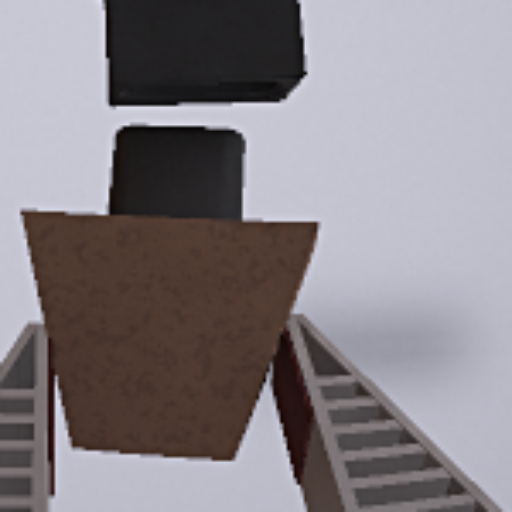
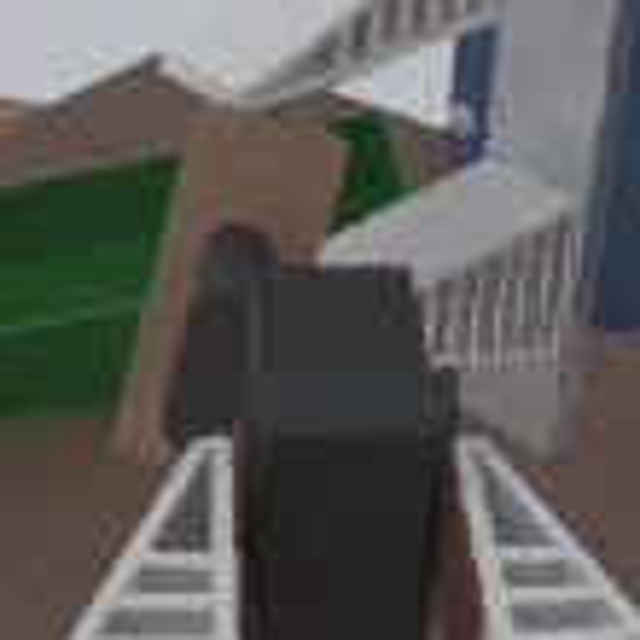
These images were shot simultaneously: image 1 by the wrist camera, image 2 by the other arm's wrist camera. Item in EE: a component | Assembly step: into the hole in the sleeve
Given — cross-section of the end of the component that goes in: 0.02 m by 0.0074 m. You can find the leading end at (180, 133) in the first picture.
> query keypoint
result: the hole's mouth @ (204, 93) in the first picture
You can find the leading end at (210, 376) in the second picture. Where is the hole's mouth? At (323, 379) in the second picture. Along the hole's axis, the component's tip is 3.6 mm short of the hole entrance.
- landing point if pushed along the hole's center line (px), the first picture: (178, 110)
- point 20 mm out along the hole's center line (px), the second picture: (310, 264)
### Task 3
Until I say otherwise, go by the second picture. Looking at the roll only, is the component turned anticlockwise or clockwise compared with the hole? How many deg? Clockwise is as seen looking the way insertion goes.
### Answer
anticlockwise, 12 degrees
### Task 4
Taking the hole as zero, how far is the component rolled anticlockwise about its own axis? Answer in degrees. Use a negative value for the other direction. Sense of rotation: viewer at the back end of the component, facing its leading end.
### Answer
12
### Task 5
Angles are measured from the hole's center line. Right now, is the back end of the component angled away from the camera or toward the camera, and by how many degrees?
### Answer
Away from the camera, 8 degrees
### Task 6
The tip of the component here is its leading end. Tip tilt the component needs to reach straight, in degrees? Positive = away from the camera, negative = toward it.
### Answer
+8°
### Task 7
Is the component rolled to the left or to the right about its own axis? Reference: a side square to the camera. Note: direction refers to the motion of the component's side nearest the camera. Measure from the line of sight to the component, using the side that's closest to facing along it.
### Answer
right
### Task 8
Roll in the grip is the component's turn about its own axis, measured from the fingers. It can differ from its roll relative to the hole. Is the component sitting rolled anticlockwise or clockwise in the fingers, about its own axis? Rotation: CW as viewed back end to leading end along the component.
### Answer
anticlockwise
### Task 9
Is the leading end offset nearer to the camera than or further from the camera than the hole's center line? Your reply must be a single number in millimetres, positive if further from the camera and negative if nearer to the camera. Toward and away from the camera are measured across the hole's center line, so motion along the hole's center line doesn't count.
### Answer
2
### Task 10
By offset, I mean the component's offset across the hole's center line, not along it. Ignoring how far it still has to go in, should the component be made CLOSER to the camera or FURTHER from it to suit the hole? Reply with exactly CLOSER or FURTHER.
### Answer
CLOSER
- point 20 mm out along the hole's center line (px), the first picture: (212, 232)
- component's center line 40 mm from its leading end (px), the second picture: (242, 210)
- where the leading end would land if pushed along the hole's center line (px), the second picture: (211, 399)
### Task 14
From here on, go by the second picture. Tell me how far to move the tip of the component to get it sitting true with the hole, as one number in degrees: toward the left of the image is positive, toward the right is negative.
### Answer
-5°
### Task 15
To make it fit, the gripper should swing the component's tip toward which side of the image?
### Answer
Right
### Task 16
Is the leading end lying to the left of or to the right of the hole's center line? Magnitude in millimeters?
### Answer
left, 11 mm
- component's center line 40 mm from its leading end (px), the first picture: (159, 398)
